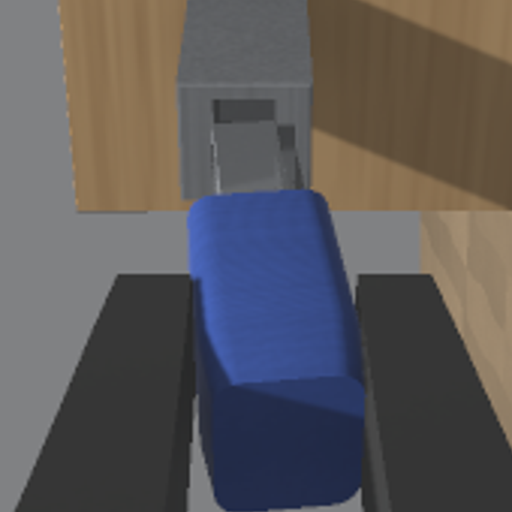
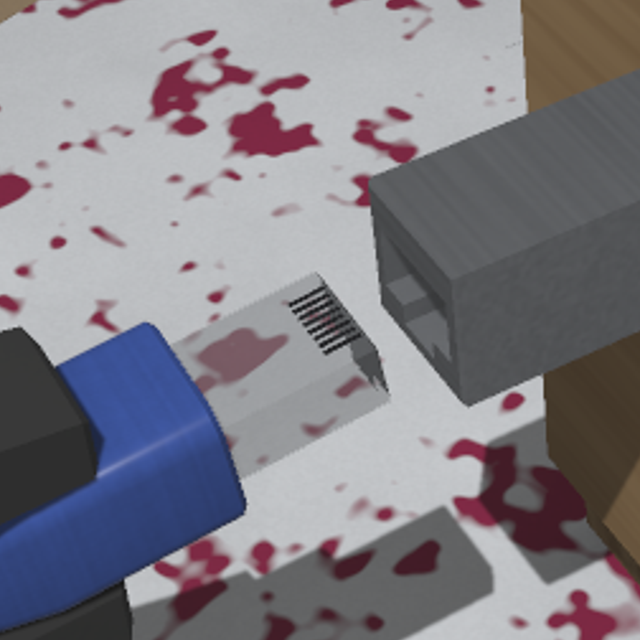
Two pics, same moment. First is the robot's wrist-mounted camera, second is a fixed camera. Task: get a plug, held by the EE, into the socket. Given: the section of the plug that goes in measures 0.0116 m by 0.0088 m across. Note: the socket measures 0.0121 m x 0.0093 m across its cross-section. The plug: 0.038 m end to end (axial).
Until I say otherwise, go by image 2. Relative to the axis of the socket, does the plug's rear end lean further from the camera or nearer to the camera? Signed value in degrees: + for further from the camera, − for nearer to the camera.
5
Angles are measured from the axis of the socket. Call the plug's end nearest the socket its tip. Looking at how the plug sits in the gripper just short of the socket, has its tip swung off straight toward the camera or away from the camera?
Its tip has swung 5° toward the camera.
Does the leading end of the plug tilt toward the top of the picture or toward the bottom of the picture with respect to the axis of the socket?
up
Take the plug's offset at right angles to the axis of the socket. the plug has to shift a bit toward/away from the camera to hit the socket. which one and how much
away, 1.3 mm
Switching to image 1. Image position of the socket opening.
(244, 145)
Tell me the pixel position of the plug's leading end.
(243, 166)
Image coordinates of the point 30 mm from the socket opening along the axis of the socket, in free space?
(239, 328)
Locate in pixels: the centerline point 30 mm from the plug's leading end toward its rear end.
(276, 369)
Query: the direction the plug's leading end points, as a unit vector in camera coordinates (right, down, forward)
[-0.11, -0.43, 0.90]
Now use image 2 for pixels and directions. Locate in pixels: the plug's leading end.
(354, 334)
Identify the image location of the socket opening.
(414, 293)
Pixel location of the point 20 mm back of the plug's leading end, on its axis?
(147, 441)
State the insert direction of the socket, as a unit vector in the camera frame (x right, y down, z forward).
[0.88, -0.34, 0.34]
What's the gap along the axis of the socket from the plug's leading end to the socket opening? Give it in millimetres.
6.9 mm
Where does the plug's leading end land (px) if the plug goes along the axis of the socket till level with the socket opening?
(424, 304)
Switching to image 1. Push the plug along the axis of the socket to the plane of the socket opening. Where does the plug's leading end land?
(244, 131)
